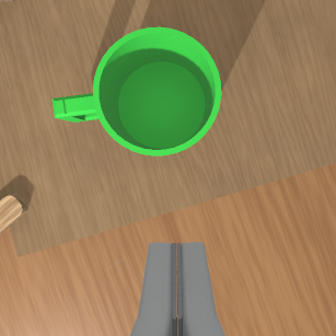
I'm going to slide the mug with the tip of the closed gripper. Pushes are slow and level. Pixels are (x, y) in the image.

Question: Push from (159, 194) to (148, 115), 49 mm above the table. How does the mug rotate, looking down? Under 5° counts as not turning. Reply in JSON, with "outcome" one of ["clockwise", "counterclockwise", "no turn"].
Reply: {"outcome": "no turn"}
